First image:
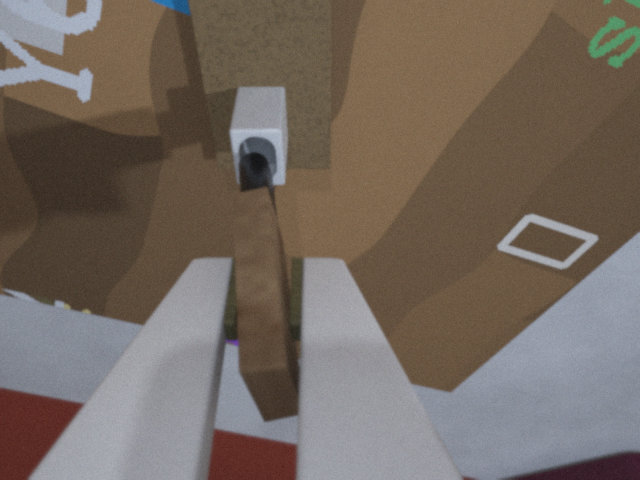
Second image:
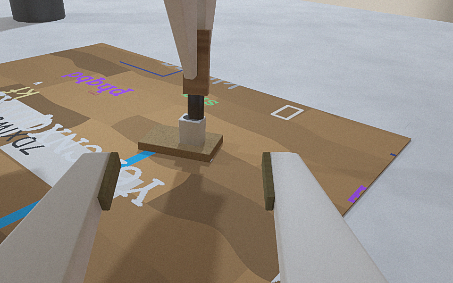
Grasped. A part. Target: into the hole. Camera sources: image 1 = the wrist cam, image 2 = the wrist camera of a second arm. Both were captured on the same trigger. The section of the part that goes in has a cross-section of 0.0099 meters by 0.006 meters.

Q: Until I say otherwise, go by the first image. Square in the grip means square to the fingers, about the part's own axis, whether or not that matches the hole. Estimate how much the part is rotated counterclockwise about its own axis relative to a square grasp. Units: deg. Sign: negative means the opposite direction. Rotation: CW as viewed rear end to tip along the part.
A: 9.3
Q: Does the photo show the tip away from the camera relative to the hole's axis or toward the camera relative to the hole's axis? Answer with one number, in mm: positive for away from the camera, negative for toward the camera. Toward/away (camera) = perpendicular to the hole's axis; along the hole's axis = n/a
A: 2.6
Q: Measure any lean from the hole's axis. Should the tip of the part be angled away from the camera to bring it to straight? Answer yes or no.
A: no
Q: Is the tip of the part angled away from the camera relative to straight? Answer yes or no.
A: yes
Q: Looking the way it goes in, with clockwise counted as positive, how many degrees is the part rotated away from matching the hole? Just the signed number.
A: -8.8
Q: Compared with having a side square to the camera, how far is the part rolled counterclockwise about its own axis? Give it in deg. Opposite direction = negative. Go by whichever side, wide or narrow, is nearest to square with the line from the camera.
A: 10.2
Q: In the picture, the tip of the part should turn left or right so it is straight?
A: right
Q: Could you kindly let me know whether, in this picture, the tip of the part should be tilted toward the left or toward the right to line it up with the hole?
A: The tip should be tilted toward the right.
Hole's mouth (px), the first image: [258, 159]
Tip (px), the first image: [255, 171]
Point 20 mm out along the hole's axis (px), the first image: [249, 229]
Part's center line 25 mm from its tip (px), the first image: [263, 259]
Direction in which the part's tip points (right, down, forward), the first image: [-0.13, -0.70, 0.70]
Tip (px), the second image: [195, 118]
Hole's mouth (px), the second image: [192, 117]
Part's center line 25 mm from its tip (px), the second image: [196, 76]
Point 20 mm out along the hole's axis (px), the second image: [191, 86]
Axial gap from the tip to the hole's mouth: 0.5 mm
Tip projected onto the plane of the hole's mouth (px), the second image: [195, 118]
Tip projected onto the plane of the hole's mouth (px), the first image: [256, 169]
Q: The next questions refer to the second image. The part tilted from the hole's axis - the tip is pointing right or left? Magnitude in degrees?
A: 1.3° left
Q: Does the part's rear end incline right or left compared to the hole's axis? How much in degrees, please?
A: 1.3° right
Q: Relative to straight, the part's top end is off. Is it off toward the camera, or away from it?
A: away
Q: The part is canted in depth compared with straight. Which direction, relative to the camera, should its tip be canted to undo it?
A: Away from the camera
